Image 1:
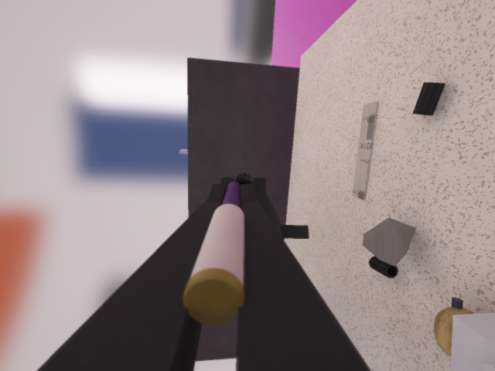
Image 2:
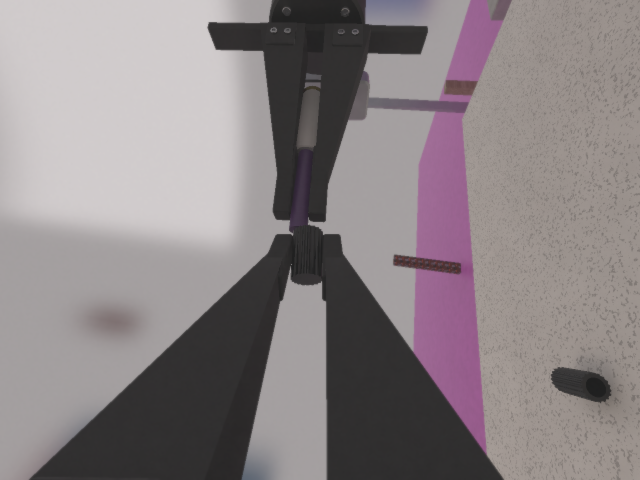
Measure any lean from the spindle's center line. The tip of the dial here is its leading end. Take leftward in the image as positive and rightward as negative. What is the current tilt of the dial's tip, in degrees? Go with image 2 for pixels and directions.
3°
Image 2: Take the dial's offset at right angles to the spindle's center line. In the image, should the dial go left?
Yes
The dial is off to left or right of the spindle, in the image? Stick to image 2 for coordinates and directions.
Right
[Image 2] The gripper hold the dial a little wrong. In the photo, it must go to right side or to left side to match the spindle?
Left side
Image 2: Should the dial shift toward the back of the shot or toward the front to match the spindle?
Toward the back
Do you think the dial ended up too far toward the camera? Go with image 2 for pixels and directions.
Yes
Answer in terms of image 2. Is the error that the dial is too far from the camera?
No
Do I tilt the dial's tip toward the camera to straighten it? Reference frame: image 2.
Yes.
